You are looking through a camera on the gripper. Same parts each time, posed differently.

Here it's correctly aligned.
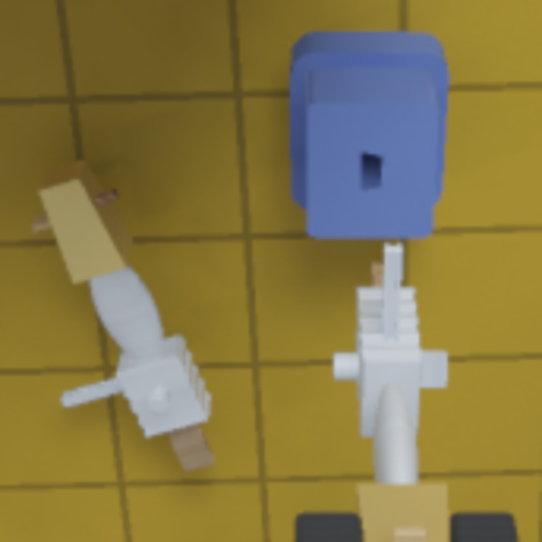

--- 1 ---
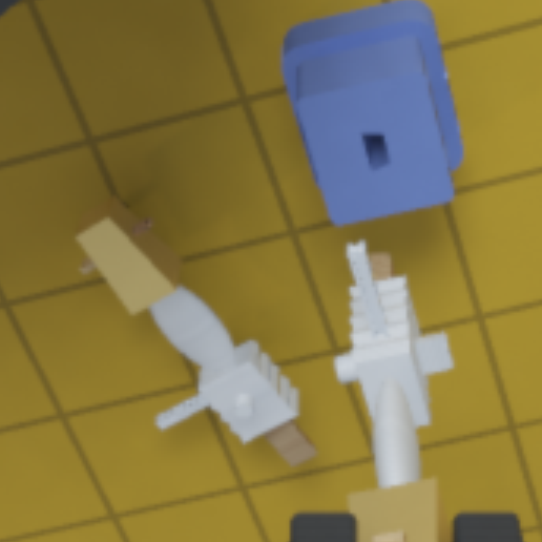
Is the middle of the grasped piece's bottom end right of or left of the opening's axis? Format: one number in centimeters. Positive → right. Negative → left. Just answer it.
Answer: 0.00

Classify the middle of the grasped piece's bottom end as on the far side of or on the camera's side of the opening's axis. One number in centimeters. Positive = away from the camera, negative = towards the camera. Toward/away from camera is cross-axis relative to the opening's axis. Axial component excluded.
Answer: 0.00
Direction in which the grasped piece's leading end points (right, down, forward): [0.00, -0.50, 0.87]

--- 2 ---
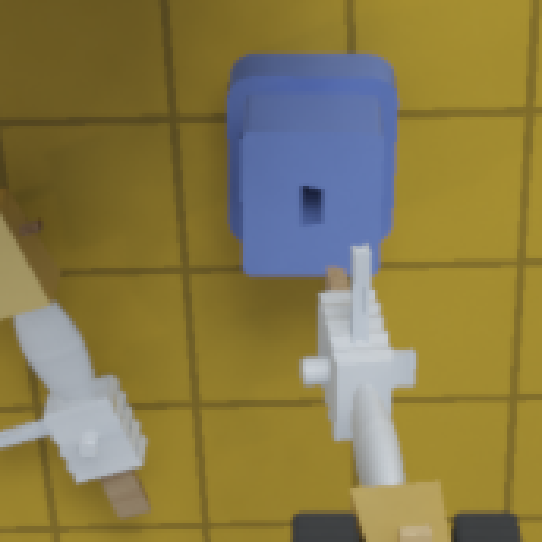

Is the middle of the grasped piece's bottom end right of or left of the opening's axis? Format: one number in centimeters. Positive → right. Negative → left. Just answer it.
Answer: 0.22

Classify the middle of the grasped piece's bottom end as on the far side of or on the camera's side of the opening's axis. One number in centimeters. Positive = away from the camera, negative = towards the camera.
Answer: 0.25
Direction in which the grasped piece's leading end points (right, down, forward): [-0.13, -0.46, 0.88]

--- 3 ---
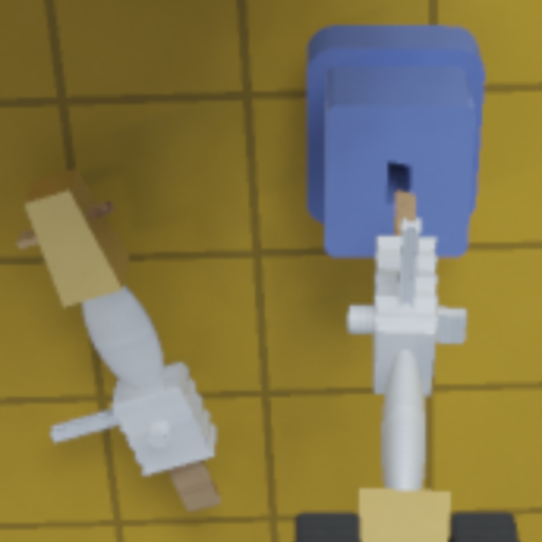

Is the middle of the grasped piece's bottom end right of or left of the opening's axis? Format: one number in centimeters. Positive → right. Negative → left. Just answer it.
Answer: 0.03

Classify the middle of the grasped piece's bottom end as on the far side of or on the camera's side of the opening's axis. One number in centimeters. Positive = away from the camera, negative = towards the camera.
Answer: -0.19
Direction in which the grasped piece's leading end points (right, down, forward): [0.05, -0.67, 0.74]

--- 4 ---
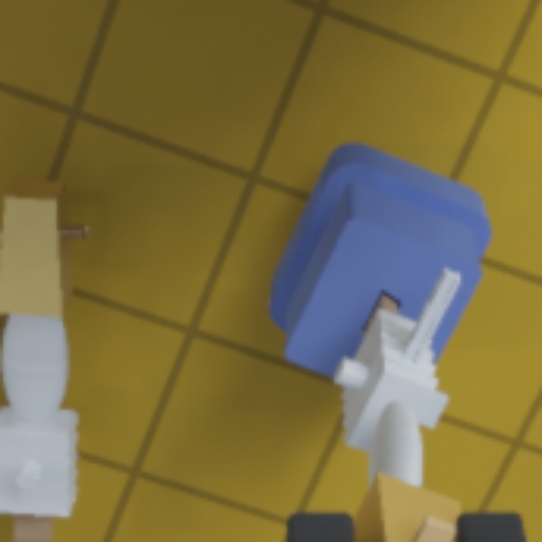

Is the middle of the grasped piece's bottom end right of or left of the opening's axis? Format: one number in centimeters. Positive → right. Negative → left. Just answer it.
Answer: -0.01

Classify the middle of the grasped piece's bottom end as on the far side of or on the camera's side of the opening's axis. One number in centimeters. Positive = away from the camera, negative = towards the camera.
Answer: -0.02
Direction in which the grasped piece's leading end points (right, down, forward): [-0.01, -0.37, 0.93]

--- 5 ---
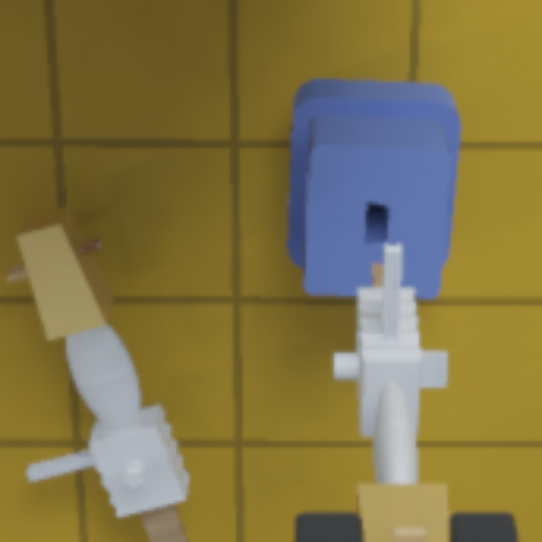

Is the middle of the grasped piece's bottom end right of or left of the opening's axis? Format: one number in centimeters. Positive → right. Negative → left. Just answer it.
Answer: -0.03

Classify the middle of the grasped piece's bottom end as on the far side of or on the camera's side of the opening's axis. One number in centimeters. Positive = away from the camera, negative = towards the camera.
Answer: 0.13
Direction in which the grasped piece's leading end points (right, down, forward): [-0.01, -0.46, 0.89]

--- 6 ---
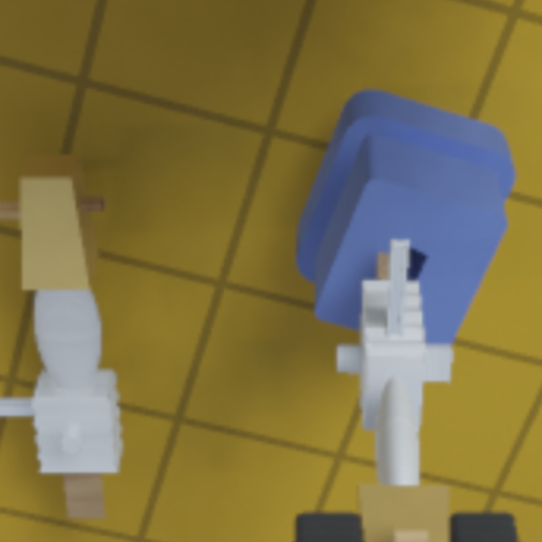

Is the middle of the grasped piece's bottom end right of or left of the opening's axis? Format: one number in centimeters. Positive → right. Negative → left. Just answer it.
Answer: -0.24

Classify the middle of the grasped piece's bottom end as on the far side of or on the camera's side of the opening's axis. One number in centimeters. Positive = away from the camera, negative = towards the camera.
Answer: -0.10
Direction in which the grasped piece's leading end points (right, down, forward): [0.00, -0.50, 0.87]
